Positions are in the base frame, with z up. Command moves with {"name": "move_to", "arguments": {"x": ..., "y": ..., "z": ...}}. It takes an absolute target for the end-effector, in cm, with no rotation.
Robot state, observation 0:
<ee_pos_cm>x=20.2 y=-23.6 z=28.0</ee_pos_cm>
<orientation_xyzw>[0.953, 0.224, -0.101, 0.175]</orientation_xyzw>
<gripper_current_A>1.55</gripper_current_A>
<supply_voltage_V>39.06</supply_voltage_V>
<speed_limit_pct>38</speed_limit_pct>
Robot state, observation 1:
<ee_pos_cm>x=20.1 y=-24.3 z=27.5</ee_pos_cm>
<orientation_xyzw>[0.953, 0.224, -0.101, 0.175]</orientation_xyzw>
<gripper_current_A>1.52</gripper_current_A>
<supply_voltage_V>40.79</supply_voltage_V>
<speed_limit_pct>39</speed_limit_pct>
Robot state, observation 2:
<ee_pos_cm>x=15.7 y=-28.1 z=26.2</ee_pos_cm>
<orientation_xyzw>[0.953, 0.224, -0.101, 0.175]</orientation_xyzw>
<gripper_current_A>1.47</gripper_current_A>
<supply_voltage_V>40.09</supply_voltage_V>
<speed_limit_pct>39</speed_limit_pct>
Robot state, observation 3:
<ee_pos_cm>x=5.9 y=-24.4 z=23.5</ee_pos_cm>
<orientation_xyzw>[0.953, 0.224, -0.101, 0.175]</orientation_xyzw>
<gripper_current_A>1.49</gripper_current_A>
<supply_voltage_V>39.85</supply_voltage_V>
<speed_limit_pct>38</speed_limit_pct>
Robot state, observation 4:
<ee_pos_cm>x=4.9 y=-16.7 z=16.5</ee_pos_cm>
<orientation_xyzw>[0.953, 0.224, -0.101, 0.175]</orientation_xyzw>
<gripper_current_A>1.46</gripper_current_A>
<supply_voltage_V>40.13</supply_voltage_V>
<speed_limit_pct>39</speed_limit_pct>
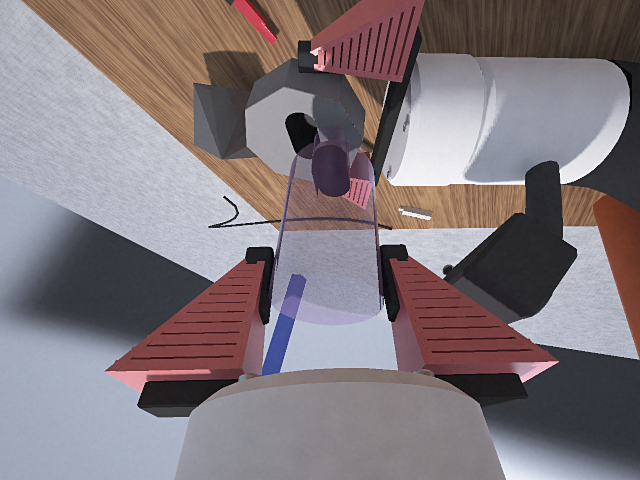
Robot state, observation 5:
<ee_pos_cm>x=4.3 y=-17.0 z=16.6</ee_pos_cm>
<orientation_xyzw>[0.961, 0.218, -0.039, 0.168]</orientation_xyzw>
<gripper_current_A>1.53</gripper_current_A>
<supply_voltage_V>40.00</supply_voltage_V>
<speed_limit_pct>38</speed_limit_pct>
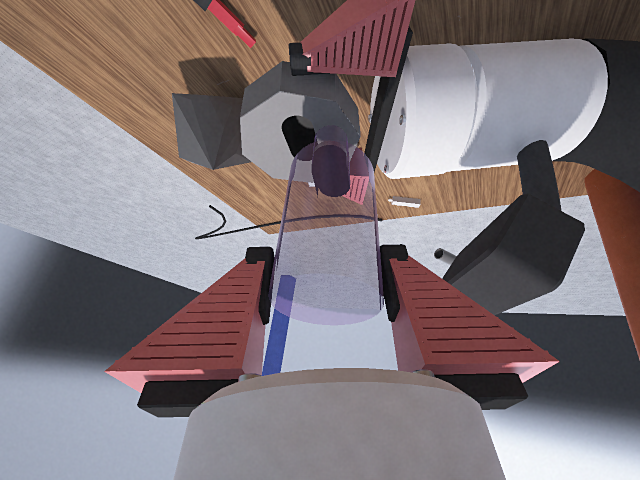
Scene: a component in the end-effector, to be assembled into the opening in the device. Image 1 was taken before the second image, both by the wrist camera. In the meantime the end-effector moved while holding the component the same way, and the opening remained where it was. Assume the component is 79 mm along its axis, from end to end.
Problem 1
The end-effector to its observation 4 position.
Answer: {"name": "move_to", "arguments": {"x": 4.9, "y": -16.7, "z": 16.5}}
